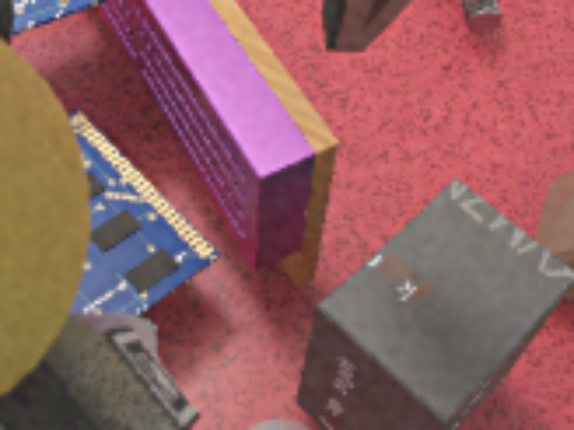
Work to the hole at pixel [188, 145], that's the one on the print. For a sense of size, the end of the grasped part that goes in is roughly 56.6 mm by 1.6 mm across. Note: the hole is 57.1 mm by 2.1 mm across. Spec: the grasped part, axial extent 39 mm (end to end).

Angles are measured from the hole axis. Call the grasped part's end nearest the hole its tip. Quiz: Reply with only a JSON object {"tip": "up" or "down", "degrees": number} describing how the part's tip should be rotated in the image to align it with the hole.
{"tip": "down", "degrees": 10}
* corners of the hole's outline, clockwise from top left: [142, 66], [241, 230], [241, 235], [143, 71]
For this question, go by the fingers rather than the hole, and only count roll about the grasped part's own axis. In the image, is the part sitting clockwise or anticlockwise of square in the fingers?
anticlockwise
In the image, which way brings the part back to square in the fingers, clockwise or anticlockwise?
clockwise
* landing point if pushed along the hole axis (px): [190, 161]
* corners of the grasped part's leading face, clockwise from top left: [79, 110], [218, 251], [217, 255], [79, 114]
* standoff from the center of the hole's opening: 13 mm
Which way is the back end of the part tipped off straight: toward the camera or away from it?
The back end is tipped toward the camera.
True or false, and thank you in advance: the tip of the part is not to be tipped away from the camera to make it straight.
True
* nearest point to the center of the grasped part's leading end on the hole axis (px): [143, 164]
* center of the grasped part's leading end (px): [145, 179]
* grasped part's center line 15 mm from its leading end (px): [98, 210]
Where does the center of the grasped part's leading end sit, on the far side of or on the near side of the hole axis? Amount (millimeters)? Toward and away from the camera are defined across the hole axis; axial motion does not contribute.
Hard to tell from this view: somewhere between 0 mm and 17 mm to the far side. I'd look again from closer, or from another side.
